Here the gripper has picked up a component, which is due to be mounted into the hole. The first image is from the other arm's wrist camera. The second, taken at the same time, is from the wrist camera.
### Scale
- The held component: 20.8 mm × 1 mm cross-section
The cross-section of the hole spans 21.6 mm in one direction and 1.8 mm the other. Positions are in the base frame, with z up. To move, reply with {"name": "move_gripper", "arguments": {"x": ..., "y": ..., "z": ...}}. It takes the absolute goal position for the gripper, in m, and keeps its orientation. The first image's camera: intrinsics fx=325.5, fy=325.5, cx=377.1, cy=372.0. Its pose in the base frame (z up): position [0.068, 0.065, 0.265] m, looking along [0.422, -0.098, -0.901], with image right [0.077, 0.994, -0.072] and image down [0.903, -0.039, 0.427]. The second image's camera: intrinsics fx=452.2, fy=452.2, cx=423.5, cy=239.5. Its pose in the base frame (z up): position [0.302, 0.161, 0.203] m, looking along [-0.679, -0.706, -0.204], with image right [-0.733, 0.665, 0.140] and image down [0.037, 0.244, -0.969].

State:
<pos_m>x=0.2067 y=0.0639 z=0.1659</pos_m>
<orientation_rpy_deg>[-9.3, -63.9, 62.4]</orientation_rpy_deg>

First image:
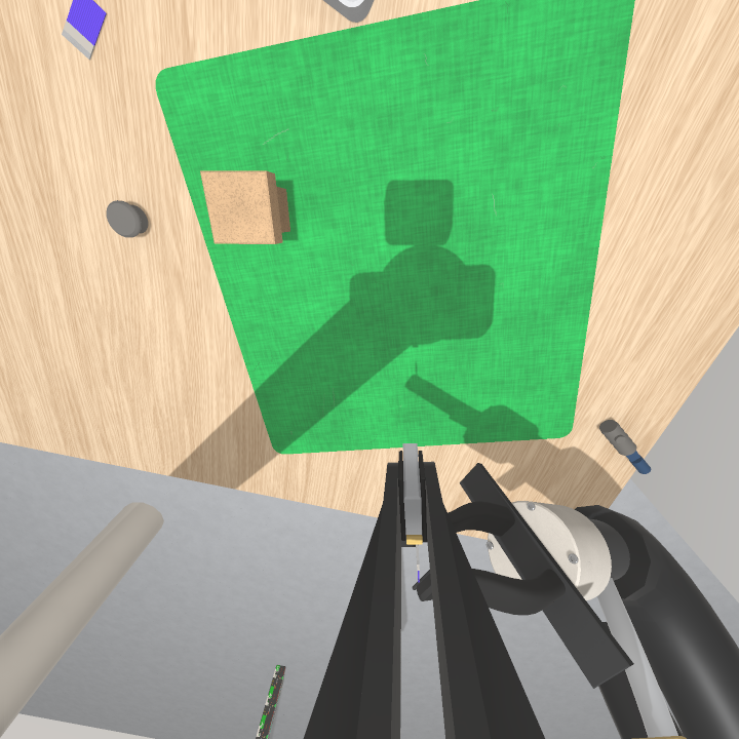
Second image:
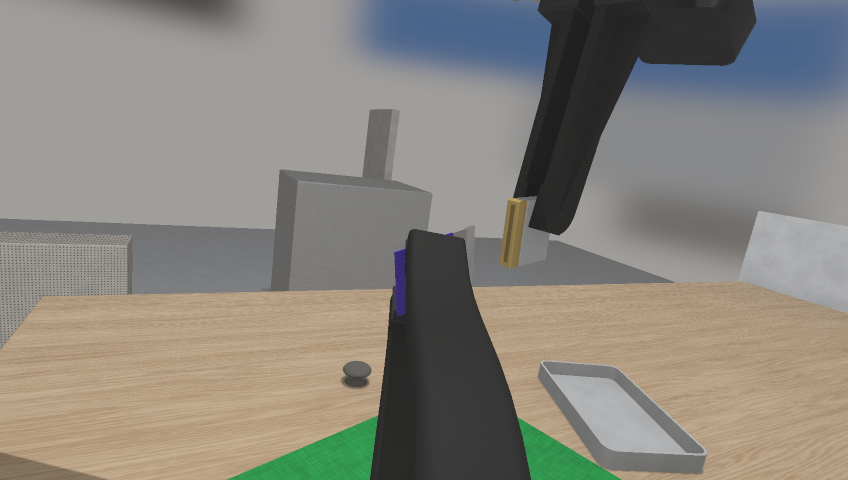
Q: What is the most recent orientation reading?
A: [-9.3, -63.9, 62.4]
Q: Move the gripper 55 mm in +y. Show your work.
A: Now at x=0.2067 y=0.0639 z=0.1659
Move by x=0.0000 y=0.0550 z=0.0000
x: 0.2067 + 0.0000 = 0.2067
y: 0.0639 + 0.0550 = 0.1189
z: 0.1659 + 0.0000 = 0.1659
Answer: {"name": "move_gripper", "arguments": {"x": 0.2067, "y": 0.1189, "z": 0.1659}}
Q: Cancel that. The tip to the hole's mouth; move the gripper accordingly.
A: {"name": "move_gripper", "arguments": {"x": 0.1876, "y": 0.0629, "z": 0.1722}}
